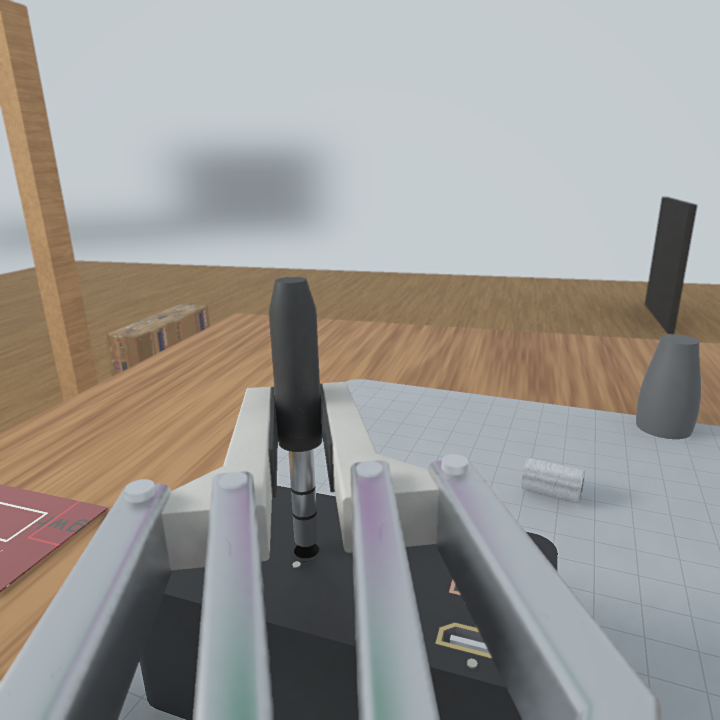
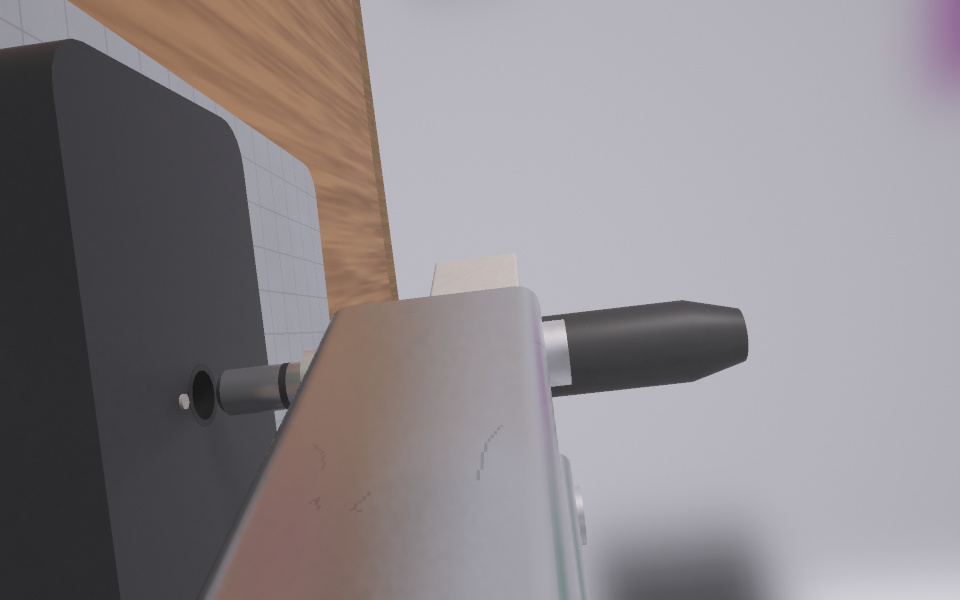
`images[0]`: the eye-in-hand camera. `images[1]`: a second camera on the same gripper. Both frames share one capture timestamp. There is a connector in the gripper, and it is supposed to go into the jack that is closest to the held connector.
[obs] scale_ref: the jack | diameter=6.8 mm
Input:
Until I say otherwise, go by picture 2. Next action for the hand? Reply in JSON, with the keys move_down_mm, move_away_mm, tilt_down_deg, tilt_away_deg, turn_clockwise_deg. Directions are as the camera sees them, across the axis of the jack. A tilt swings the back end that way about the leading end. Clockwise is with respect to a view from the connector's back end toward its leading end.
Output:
{"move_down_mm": -0.1, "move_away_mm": -0.1, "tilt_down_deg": 0, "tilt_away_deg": 0, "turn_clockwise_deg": 0}
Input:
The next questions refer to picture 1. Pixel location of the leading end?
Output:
(306, 541)
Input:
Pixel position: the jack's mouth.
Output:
(306, 550)
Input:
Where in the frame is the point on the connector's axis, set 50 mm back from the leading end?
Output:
(295, 365)
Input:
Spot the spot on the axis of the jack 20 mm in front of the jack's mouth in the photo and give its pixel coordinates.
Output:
(302, 485)
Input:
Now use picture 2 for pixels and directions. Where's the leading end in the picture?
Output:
(222, 393)
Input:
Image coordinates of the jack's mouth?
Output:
(203, 395)
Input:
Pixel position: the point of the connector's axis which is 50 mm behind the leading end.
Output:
(585, 352)
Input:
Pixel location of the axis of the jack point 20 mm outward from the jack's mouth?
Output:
(345, 379)
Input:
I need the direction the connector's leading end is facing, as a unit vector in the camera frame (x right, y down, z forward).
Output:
[-0.99, 0.12, 0.06]
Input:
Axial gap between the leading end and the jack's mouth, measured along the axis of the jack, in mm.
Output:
2.7 mm
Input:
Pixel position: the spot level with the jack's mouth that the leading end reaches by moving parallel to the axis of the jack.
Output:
(203, 395)
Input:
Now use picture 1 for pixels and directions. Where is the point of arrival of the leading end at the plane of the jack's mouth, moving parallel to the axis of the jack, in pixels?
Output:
(307, 550)
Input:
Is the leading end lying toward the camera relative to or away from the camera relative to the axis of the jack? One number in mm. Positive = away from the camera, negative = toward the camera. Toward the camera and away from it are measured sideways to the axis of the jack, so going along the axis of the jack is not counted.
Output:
0.0
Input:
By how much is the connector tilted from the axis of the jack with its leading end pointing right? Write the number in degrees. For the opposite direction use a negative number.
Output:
0
